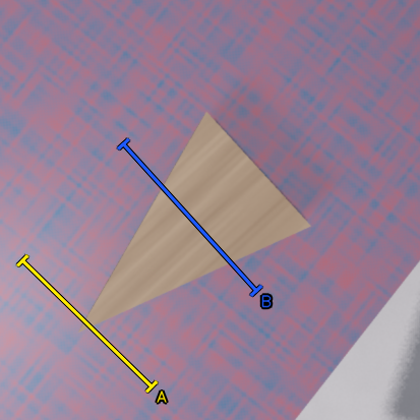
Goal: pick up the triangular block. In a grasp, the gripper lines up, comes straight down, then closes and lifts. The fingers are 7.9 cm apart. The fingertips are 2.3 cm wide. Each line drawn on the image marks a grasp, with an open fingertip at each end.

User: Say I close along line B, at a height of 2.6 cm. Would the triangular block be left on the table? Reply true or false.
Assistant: true
